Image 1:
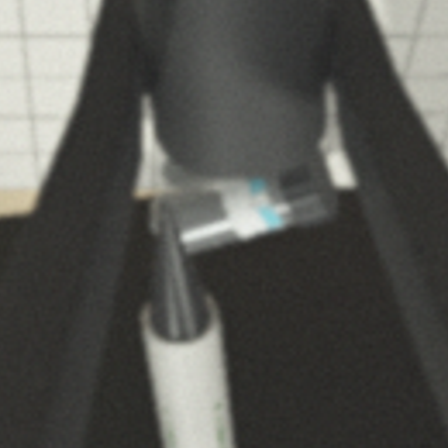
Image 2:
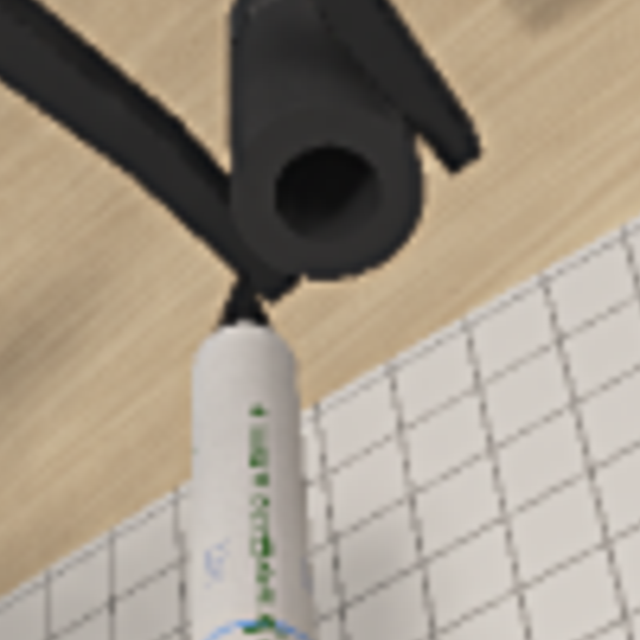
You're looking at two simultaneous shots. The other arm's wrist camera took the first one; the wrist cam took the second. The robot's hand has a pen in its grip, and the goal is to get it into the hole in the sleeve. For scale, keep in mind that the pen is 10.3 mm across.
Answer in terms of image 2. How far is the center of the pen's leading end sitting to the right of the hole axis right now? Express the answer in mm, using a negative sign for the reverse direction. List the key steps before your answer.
Leading end at [242, 273], hole at [328, 194]
Gap along the axis ≈ 11.4 mm
Pushed straight in, it lands at [240, 230]
Its miss has a component of 89.5 px left
Scale that way ≈ 9.08 px/mm
Offset = 89.5 / 9.08 = 9.9 mm
Answer: -9.9
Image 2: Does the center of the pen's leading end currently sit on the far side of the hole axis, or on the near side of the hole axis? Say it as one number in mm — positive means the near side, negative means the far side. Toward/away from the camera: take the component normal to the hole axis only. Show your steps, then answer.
Image 2: leading end at [242, 273], hole at [328, 194]
Image 1: leading end at [164, 204], hole at [240, 118]
Let g be the gap along the axis, d the offset away from image 2's camera, and s the offset to the right in image 2
s ≈ -9.9 mm
In image 2 it looks 7.4 mm out along the axis: 0.4 g + 0.91 d + 0.04 s = 7.4
In image 1 it looks 10.3 mm out along the axis: 0.75 g - 0.54 d - 0.38 s = 10.3
Solving: g = 11.3 mm, d = 3.6 mm
Answer: -3.6
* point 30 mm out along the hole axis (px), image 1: [251, 280]
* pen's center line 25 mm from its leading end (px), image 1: [181, 328]
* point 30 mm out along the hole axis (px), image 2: [341, 313]
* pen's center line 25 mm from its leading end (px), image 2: [245, 383]
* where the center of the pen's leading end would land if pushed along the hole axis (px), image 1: [156, 138]
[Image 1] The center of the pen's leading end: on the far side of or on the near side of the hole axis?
near side
